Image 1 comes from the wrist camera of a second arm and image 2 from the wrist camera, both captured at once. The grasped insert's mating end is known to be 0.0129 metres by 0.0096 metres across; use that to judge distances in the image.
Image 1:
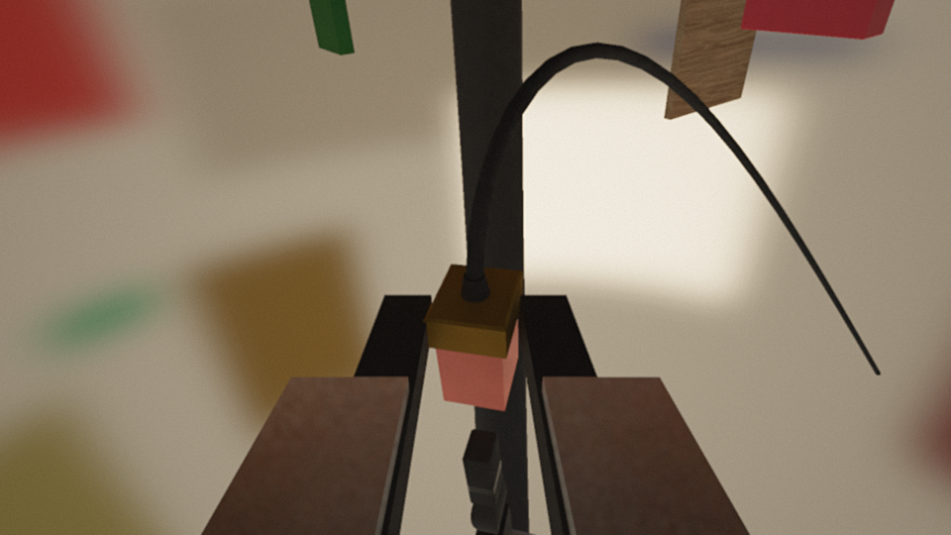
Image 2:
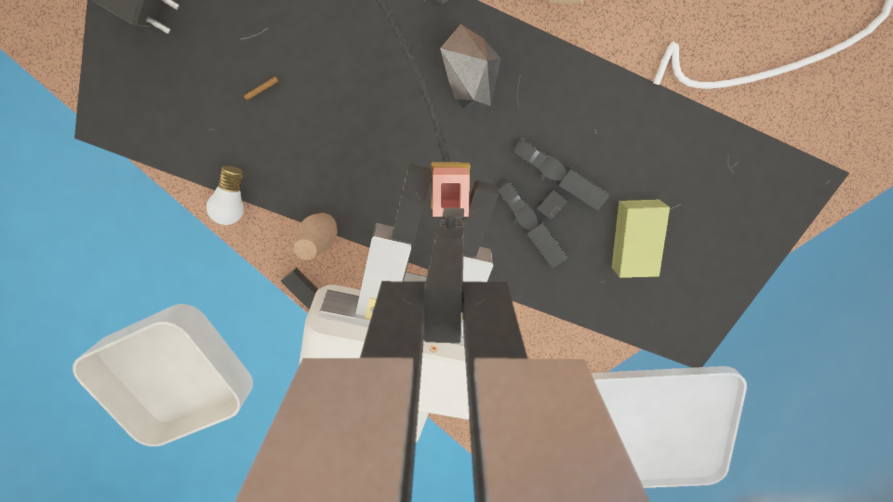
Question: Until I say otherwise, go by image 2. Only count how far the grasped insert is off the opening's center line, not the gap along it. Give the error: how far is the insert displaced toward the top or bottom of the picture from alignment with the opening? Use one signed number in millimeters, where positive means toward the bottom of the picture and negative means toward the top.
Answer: +5.7 mm
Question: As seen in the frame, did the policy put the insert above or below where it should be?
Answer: Below
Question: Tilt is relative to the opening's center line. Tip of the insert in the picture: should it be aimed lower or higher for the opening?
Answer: lower
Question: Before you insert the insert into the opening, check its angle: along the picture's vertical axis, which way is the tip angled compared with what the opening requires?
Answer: Up
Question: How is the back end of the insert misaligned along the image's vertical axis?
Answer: Tilted down
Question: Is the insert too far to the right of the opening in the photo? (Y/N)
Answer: Y
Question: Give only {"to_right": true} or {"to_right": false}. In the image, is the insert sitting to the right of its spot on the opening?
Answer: {"to_right": true}
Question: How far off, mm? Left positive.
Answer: -1.0 mm
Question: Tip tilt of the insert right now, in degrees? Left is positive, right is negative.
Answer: -3°
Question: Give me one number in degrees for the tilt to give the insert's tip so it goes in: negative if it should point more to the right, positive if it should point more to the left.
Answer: +3°
